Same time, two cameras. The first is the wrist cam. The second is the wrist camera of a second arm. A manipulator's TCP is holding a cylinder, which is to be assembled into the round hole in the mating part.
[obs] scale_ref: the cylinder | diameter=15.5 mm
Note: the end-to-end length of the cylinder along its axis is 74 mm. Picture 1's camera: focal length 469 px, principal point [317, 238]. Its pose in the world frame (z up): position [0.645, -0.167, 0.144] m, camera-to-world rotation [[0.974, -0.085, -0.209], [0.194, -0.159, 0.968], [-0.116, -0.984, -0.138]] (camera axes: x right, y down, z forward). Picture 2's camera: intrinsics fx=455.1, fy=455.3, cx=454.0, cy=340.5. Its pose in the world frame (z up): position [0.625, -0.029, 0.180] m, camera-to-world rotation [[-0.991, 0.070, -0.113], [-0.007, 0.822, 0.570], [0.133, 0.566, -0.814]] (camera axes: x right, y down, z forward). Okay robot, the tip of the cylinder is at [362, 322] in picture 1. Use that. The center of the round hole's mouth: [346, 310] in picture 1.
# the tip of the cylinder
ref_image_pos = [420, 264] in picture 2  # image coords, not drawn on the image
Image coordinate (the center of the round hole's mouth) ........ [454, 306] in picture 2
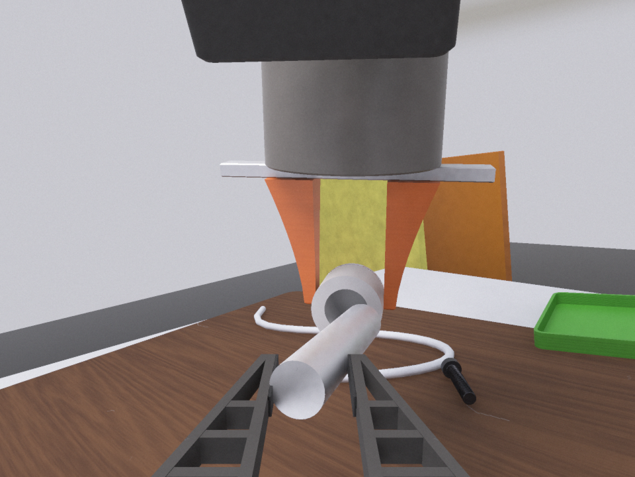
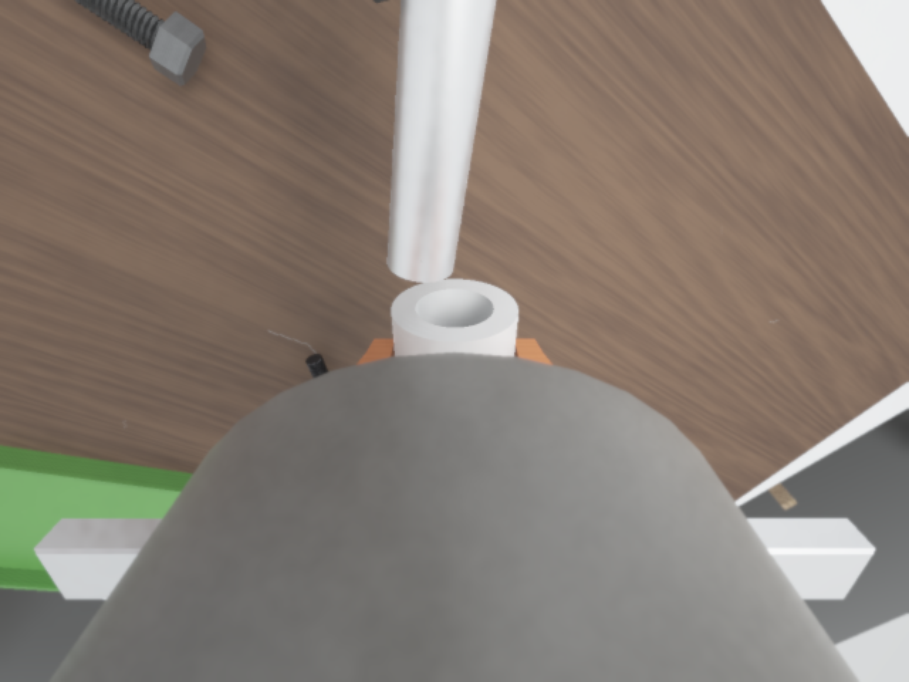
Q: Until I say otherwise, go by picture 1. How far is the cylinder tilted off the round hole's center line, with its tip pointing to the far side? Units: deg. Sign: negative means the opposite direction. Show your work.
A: Tip at [362, 322]
50 mm back along its center line: [324, 361]
If it were straight, that would be at [345, 380]
The difference has a component of 9.6 px to the near side
At about 2.99 px/mm, that's 9.6 / 2.99 = 3.2 mm
Its tail end leans asin(3.2 / 50) = 4° that way, so its tip points to the far side
Answer: 4
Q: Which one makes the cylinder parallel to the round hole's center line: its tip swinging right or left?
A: left
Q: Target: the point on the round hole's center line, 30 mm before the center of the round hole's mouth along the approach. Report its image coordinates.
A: [335, 337]
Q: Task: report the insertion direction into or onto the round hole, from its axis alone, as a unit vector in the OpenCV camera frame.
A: [0.19, -0.18, 0.97]
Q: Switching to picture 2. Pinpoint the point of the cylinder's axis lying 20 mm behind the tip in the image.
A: [429, 179]
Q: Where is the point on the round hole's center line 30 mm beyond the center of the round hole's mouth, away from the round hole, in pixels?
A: [455, 181]
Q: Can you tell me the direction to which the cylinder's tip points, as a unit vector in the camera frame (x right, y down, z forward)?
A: [-0.14, 0.76, 0.63]
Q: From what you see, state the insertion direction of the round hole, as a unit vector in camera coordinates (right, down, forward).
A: [0.00, 0.83, 0.55]
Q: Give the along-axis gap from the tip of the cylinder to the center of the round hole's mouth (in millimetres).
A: 11.0 mm
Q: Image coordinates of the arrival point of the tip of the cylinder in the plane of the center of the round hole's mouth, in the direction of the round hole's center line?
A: [422, 305]
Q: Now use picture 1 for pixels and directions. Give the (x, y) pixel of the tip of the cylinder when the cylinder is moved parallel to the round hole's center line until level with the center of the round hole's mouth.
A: [364, 313]
